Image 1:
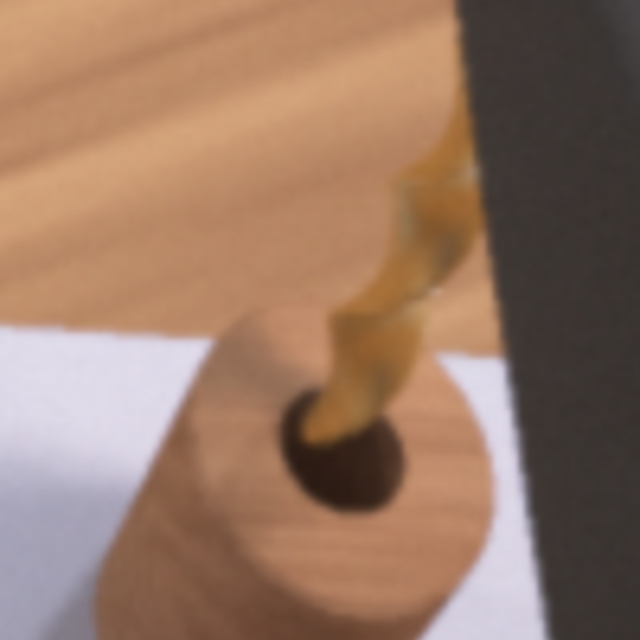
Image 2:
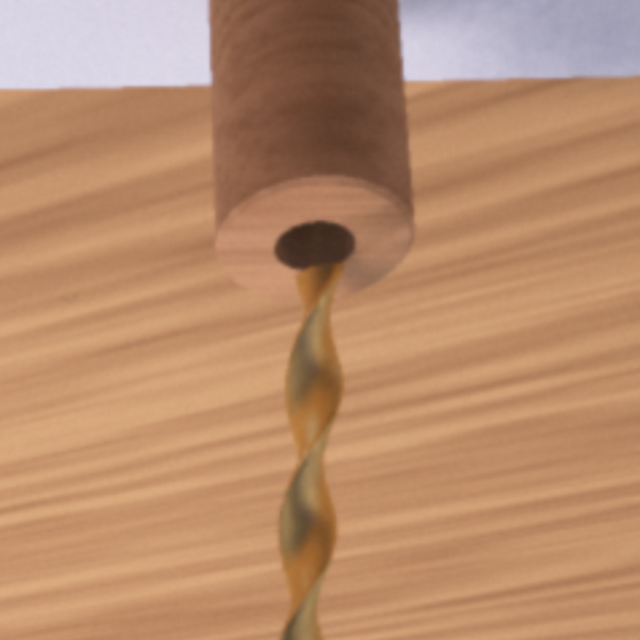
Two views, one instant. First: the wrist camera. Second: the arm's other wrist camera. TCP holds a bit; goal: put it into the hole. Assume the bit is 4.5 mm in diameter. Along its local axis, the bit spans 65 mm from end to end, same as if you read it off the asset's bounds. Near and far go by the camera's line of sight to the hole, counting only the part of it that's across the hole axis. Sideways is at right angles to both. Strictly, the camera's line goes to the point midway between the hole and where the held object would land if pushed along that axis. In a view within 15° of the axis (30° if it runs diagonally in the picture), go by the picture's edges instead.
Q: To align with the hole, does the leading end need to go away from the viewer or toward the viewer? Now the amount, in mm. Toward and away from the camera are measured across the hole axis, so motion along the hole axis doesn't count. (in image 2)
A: Toward, 1.2 mm
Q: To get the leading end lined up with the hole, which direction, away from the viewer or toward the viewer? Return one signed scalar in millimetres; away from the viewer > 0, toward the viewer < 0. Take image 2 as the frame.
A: -1.2
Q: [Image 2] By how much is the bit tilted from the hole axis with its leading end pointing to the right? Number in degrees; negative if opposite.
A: 5
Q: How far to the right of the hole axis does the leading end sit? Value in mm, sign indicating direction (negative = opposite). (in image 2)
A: 0.3
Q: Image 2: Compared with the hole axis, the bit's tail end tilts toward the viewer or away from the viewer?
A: Away
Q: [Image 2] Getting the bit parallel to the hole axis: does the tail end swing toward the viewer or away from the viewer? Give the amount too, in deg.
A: Toward, 9°
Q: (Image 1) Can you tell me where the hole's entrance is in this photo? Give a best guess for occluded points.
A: [341, 450]
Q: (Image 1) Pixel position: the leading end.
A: [335, 415]
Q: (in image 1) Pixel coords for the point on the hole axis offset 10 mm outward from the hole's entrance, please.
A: [387, 373]
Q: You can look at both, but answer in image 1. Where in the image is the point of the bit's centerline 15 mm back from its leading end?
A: [417, 243]
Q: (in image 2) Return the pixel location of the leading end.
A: [319, 271]
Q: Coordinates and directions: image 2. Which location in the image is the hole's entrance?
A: [314, 246]
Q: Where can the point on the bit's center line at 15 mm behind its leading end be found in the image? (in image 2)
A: [310, 464]
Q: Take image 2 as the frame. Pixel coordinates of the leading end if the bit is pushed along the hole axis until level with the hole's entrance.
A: [318, 255]
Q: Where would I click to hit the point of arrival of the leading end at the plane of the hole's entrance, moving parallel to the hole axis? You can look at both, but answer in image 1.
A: [329, 426]
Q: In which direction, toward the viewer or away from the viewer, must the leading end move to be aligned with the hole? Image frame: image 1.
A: Toward
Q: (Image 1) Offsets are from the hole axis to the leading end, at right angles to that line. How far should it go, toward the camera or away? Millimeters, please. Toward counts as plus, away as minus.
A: +0.6 mm
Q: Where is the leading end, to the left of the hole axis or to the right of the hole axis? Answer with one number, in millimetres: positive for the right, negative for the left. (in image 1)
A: -1.0
